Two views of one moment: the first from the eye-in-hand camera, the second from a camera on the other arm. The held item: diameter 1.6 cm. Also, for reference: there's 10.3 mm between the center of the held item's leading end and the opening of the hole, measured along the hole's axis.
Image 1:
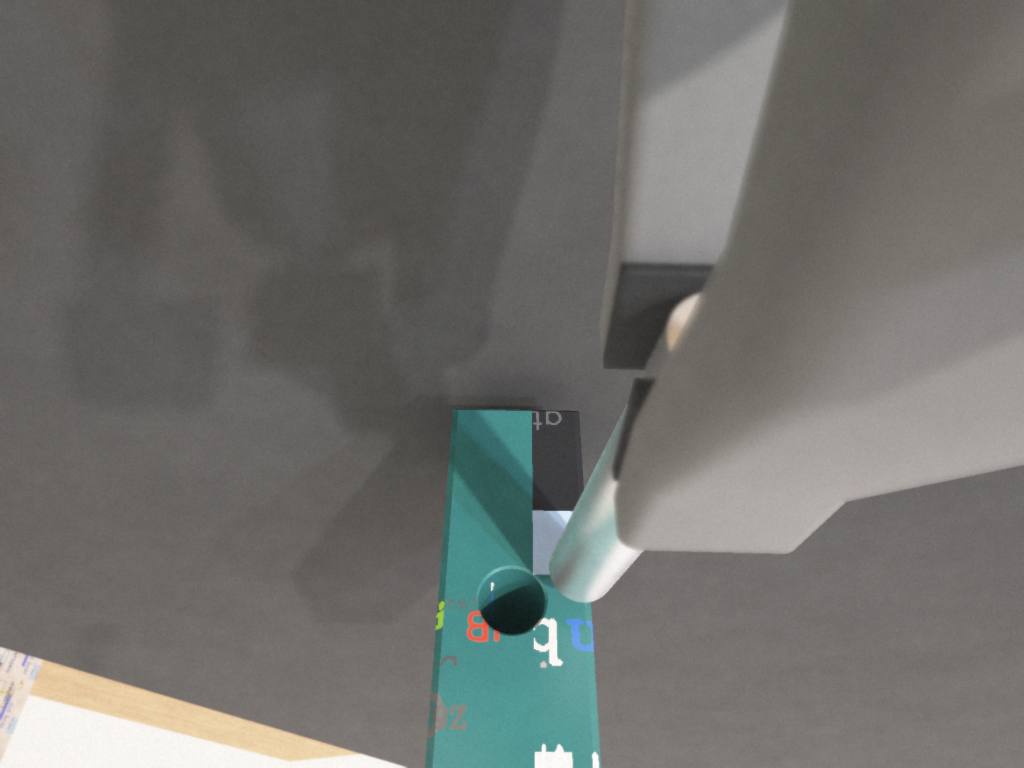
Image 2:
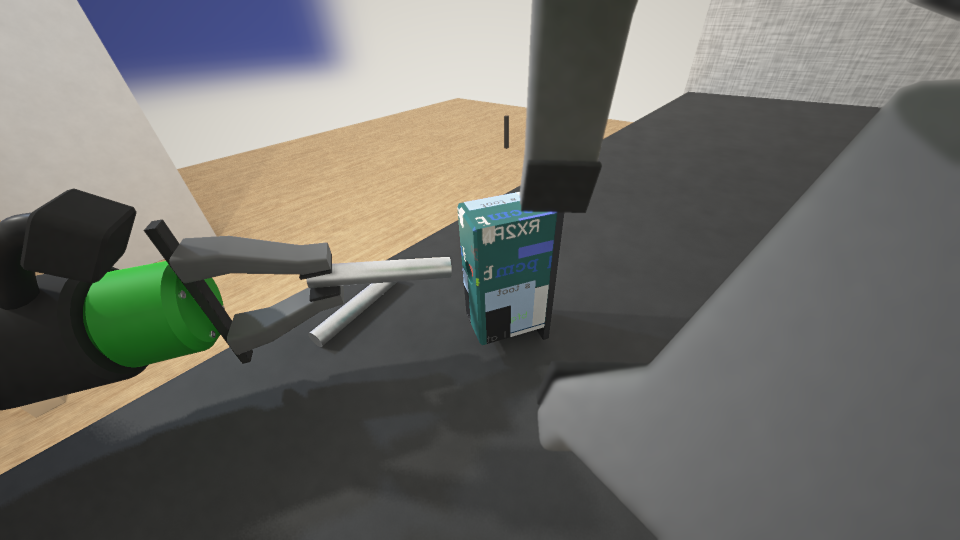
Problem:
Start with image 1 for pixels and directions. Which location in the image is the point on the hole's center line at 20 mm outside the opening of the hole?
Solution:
[513, 566]

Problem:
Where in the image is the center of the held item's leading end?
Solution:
[581, 568]

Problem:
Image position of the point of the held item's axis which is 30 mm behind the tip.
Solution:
[608, 528]

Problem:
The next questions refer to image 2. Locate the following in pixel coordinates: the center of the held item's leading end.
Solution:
[449, 267]

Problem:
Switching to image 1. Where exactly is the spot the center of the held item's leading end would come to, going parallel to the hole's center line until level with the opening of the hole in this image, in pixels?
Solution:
[577, 585]

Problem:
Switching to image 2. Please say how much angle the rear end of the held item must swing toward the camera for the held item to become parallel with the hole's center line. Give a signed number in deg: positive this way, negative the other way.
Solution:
-1

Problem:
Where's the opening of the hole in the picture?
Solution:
[468, 272]

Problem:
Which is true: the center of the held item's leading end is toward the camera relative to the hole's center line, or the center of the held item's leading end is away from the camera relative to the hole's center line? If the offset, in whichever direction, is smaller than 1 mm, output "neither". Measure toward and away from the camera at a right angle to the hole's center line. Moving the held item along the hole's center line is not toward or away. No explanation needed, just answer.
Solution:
Away

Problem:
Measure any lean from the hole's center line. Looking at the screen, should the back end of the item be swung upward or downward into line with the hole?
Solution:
downward

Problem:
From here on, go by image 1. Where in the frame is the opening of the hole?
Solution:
[511, 599]

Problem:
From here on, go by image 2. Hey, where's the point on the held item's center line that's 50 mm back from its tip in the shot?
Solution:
[381, 271]

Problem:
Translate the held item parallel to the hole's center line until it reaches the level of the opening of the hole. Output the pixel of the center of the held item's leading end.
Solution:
[462, 264]

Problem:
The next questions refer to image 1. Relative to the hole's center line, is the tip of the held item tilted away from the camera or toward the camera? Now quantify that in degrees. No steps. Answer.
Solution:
Away, 7°

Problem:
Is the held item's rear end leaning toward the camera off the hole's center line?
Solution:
Yes
